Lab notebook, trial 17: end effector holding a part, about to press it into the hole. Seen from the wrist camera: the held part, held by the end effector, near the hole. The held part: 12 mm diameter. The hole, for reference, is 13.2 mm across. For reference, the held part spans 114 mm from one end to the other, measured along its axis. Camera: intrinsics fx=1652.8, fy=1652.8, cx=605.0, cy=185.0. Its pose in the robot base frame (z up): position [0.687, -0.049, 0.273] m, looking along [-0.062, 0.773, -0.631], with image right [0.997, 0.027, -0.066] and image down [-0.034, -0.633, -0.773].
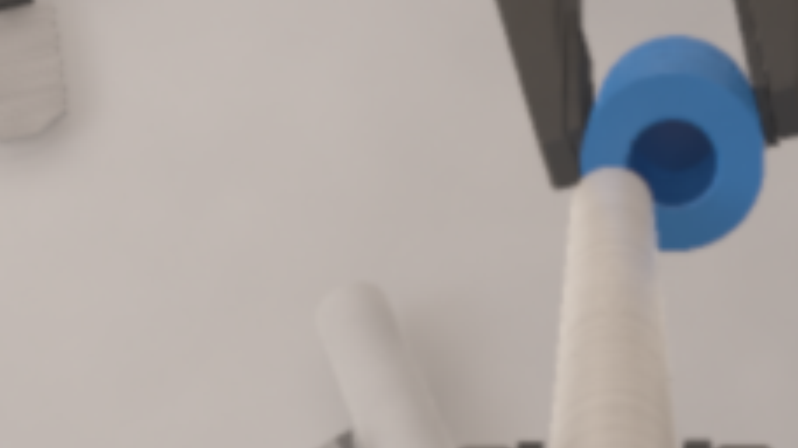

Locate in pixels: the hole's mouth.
(673, 163)
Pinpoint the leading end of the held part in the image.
(611, 207)
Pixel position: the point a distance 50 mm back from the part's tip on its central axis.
(612, 311)
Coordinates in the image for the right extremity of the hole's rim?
(718, 164)
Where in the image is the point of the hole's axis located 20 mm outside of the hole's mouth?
(671, 197)
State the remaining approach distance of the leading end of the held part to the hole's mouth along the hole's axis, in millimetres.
Hard to tell from nearly end-on: about 0 to 20 mm. A look from the side would help.
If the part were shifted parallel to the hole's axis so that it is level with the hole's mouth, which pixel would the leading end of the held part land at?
(612, 206)
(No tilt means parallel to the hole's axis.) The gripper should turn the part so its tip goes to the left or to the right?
So the tip goes to the right.
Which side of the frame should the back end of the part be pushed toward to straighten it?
Left
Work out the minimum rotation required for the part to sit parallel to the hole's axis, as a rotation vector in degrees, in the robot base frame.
[0, -1, -3]
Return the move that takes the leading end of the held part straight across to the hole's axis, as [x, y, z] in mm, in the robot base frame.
[9.2, 2.7, 5.5]
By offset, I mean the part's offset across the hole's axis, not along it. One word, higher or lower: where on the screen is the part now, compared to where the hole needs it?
lower
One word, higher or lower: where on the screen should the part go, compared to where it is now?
higher
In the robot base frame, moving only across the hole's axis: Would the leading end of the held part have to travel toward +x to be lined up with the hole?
yes
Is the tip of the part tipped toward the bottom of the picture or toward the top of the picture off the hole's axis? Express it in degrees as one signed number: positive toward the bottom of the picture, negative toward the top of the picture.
0
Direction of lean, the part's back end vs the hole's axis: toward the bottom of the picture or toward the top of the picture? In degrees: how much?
0°
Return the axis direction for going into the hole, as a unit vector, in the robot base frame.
[0.00, 0.90, -0.43]
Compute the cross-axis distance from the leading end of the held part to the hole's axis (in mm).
11.1 mm
